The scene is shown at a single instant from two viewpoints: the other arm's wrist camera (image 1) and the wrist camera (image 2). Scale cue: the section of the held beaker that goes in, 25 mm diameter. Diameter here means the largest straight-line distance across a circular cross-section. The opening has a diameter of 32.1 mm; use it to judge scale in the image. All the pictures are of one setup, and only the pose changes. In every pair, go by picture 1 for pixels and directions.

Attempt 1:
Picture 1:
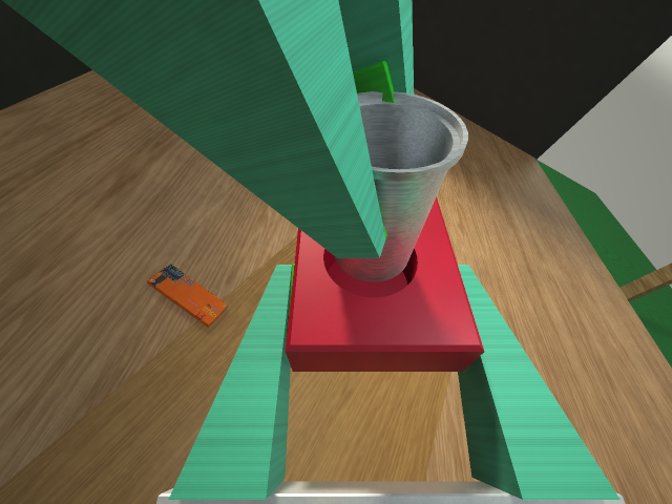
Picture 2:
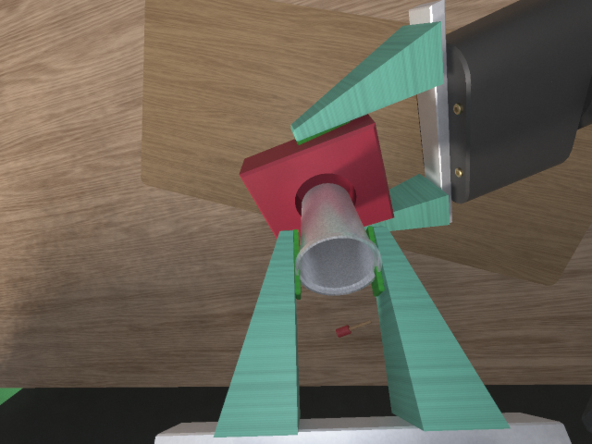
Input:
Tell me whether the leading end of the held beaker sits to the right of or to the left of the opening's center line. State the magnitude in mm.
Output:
0.0 mm
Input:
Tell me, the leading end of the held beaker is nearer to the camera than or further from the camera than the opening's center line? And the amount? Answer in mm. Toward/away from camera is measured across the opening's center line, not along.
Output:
0.0 mm
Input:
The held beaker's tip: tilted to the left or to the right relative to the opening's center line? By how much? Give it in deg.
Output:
0.0°
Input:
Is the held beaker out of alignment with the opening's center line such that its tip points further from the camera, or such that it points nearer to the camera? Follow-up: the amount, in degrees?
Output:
0.0°
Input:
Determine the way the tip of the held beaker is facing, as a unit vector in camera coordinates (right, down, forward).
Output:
[0.00, 0.62, 0.79]

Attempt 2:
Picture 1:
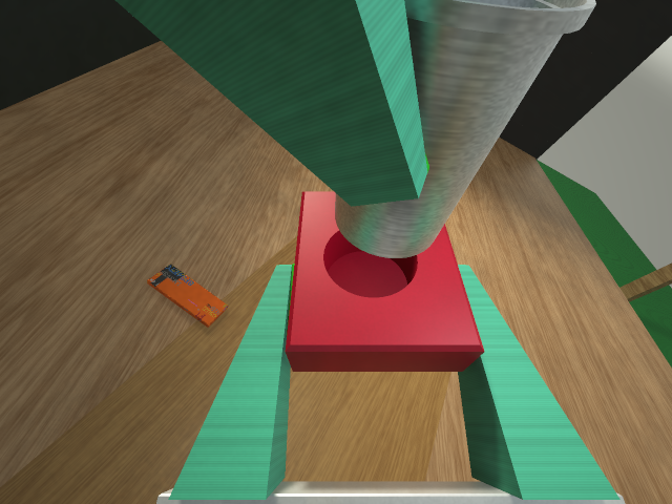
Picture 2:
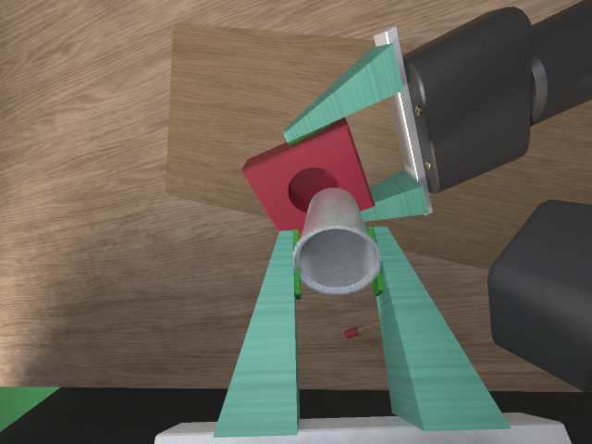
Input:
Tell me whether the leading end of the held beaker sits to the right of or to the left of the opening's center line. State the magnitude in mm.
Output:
right, 2.6 mm
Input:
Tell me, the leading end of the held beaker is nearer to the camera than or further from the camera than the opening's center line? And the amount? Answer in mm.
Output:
nearer, 10.1 mm
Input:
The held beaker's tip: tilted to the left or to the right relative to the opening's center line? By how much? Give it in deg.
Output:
left, 4.5°
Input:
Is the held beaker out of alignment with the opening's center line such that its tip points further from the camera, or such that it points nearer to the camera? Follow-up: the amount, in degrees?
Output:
nearer, 2.3°
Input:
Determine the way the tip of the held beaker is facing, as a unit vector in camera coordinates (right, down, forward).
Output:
[-0.09, 0.63, 0.77]
